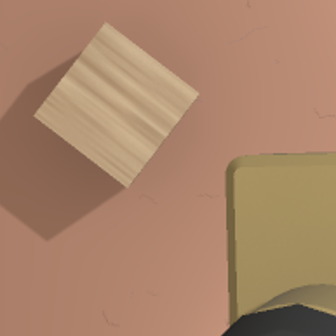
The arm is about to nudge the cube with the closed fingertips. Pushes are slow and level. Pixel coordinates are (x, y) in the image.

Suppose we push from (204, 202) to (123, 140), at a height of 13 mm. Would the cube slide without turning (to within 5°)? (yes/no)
no

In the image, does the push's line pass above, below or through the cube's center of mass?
Below it

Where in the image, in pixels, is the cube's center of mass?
(119, 106)
